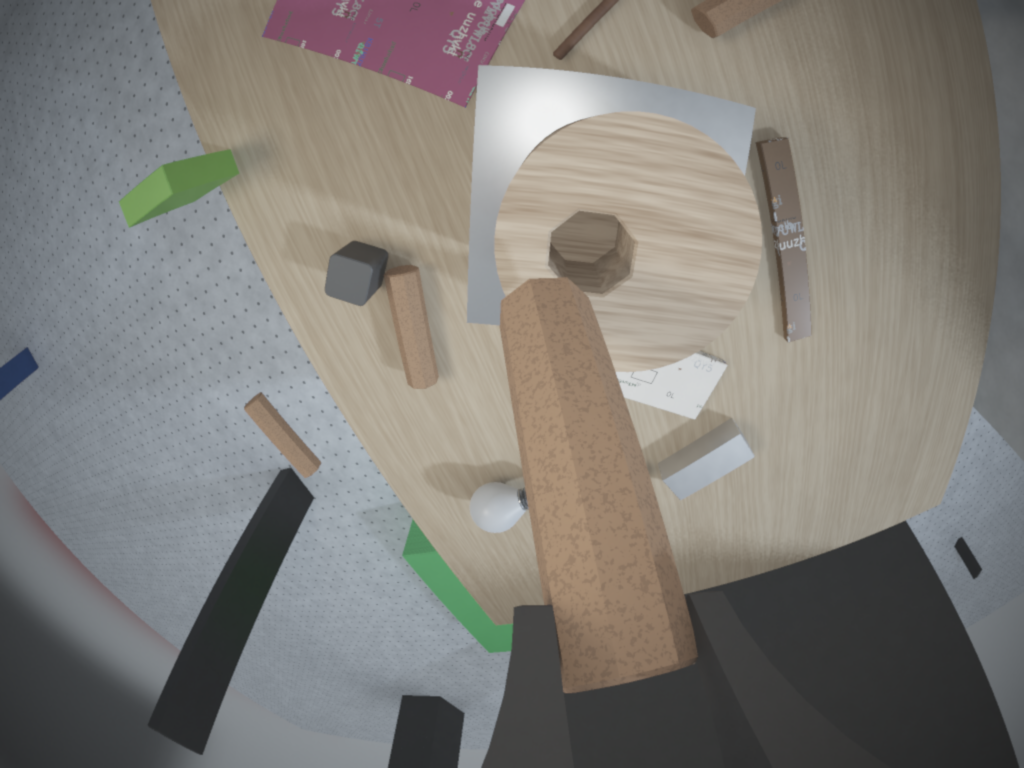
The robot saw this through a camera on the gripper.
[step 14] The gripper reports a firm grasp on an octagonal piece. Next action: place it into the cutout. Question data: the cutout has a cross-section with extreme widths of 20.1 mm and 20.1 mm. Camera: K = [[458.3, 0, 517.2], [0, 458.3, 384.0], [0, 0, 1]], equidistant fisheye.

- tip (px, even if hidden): [543, 309]
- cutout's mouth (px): [591, 254]
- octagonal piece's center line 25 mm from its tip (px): [566, 400]
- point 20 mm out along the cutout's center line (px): [600, 281]
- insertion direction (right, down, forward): [0.06, -0.53, 0.85]
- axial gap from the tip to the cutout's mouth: 12.3 mm
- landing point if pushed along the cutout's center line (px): [543, 290]
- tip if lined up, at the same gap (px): [596, 269]

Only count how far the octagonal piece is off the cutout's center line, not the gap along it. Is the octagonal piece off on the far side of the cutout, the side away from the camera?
Yes

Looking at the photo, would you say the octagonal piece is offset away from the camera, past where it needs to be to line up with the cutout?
Yes

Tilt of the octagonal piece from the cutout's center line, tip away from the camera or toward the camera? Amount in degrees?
21 deg toward

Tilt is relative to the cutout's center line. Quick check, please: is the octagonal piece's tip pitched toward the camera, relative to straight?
Yes
